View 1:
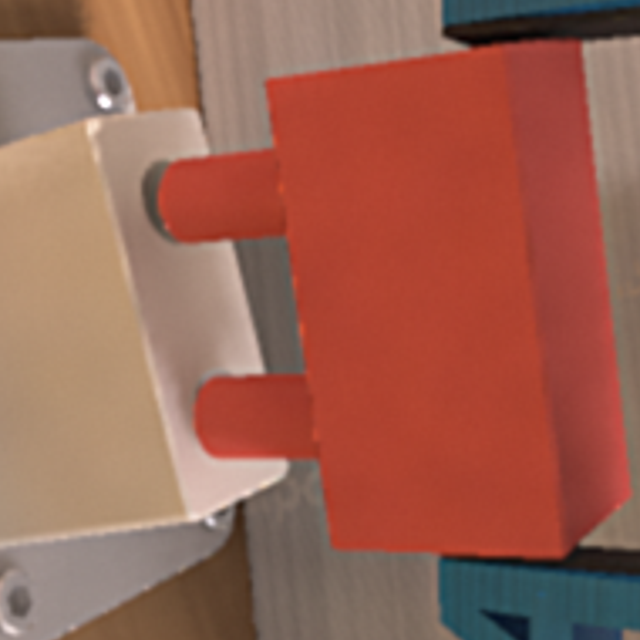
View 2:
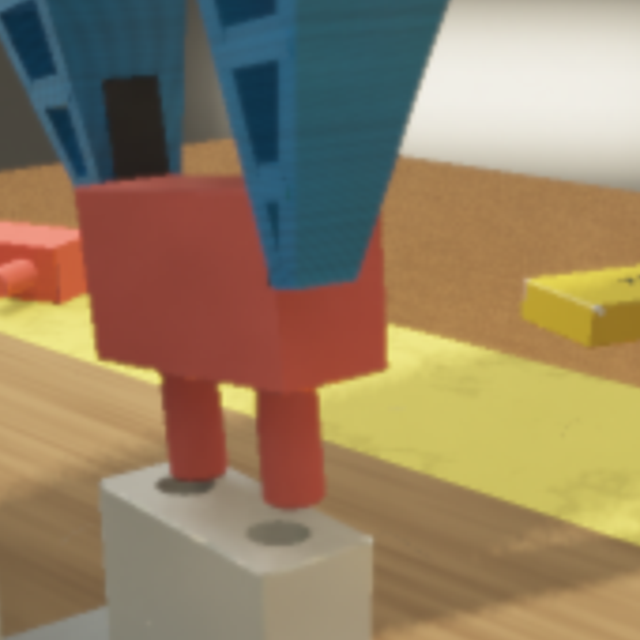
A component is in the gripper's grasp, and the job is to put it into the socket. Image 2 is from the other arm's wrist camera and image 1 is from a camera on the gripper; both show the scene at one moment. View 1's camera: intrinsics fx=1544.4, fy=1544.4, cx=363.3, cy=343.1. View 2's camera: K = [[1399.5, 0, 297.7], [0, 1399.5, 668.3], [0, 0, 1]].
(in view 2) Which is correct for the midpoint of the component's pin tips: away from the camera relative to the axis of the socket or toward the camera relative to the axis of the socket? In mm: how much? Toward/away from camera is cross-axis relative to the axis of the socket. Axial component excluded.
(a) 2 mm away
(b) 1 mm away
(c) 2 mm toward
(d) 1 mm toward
a
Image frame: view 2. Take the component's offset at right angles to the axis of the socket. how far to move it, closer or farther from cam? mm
closer, 2 mm
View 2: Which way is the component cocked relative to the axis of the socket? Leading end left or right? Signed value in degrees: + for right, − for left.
4
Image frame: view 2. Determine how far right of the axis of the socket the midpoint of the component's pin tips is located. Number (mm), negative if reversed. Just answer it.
2
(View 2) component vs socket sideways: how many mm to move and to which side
2 mm, left
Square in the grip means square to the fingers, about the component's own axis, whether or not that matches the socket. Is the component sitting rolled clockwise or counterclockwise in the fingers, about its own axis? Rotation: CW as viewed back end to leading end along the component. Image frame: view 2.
counterclockwise
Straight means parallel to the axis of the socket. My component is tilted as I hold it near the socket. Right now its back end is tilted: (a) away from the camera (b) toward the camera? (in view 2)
a
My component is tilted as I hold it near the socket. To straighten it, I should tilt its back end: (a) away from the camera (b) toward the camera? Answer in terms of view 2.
b
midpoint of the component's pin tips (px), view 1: (197, 311)
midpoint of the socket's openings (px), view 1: (196, 306)
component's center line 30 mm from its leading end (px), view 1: (511, 293)
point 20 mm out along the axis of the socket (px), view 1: (386, 263)
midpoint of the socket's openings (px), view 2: (230, 507)
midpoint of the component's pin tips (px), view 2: (245, 488)
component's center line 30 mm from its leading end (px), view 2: (221, 231)
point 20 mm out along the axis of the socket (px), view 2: (227, 344)
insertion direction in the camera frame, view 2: [-0.01, 0.87, 0.48]
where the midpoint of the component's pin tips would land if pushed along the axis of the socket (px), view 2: (245, 502)
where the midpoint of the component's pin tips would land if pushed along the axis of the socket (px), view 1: (180, 314)
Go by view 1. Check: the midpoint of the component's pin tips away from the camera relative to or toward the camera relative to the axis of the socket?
toward
